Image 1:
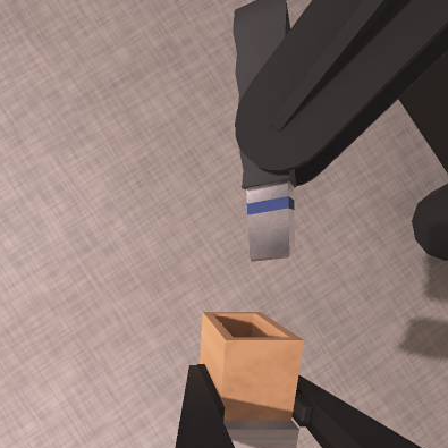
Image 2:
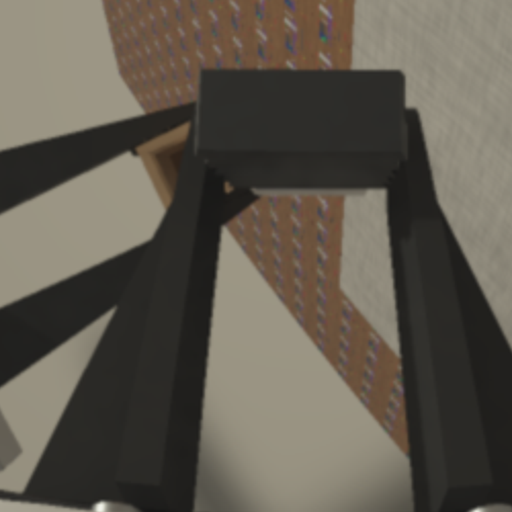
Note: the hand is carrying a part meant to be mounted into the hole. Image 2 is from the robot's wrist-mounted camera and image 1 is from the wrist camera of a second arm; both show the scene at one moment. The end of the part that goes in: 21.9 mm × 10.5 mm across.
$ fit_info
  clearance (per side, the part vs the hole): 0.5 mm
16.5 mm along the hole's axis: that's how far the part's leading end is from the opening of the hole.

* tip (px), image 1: (274, 256)
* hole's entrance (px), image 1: (245, 323)
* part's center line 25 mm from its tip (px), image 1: (271, 168)
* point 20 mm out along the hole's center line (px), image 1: (253, 246)
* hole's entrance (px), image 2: (209, 155)
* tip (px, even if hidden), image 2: (311, 170)
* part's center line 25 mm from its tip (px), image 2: (307, 151)
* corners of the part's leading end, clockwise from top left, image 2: (260, 146), (361, 147), (362, 195), (259, 194)
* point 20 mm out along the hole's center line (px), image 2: (196, 154)
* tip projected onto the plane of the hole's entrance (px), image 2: (310, 170)
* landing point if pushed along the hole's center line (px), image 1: (267, 308)
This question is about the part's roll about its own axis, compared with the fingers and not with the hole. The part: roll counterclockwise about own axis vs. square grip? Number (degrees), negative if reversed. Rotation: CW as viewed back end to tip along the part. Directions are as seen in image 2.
0
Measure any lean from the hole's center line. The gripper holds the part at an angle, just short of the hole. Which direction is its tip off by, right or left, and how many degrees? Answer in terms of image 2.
Right, 2 degrees
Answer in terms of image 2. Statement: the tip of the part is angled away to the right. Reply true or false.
true
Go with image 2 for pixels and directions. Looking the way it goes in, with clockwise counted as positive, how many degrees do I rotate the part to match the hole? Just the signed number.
-27
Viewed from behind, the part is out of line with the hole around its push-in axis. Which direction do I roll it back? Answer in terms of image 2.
Counterclockwise
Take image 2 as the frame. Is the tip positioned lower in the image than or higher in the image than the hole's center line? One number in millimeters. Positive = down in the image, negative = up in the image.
+2.9
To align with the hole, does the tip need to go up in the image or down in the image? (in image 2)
up
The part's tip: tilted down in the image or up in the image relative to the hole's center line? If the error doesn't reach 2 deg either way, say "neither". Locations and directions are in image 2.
down
